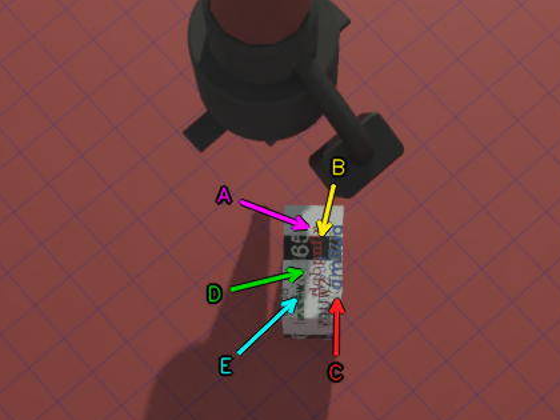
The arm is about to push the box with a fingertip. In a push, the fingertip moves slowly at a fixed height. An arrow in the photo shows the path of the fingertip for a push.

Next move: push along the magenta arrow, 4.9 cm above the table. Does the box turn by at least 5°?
Yes.
